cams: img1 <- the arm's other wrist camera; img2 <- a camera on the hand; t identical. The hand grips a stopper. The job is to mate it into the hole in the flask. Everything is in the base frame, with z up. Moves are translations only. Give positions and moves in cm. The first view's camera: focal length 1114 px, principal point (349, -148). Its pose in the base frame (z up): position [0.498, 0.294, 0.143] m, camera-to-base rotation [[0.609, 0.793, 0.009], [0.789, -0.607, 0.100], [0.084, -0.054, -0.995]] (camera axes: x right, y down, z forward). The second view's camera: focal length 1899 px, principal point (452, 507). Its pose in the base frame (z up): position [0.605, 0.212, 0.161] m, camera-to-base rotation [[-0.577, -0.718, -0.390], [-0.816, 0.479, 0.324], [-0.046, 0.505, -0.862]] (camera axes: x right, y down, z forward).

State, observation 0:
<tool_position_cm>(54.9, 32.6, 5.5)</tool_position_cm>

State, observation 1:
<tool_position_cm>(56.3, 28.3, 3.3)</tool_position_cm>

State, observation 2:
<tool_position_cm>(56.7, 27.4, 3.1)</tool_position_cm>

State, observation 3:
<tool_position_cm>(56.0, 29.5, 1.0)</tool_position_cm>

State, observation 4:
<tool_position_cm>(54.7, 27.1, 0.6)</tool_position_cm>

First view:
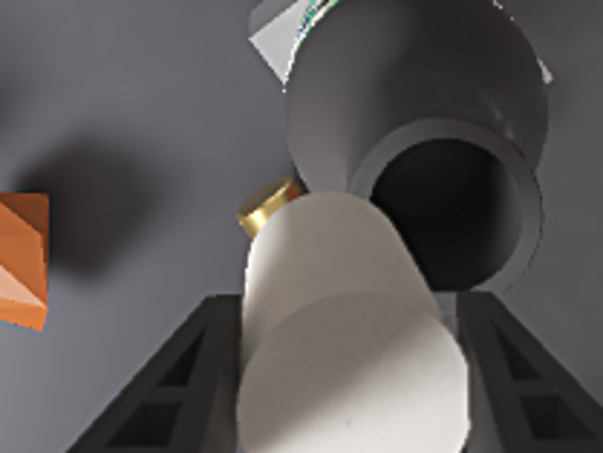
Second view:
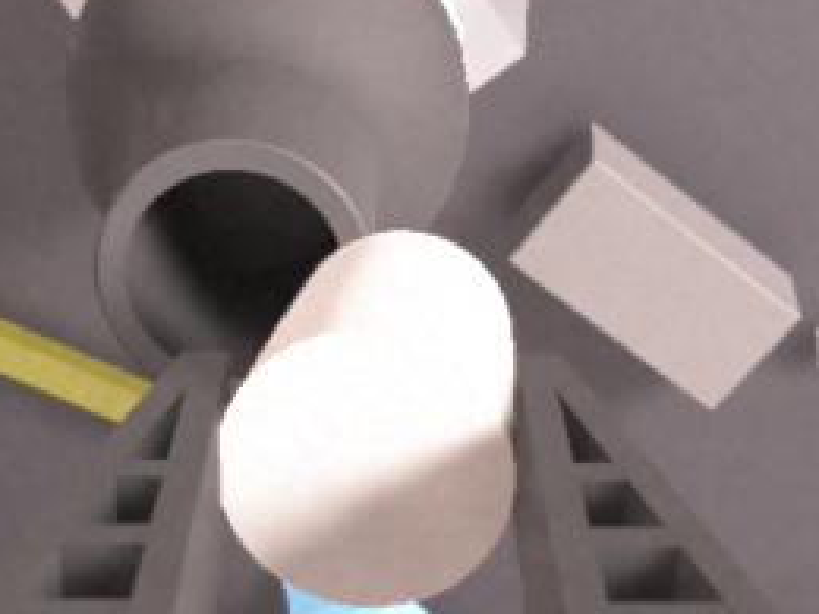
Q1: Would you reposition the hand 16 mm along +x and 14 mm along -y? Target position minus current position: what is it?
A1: (1.6, -1.4, 0.0)
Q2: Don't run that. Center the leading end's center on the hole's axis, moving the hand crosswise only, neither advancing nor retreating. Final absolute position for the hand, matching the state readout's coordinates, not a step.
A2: (55.7, 28.6, 0.8)
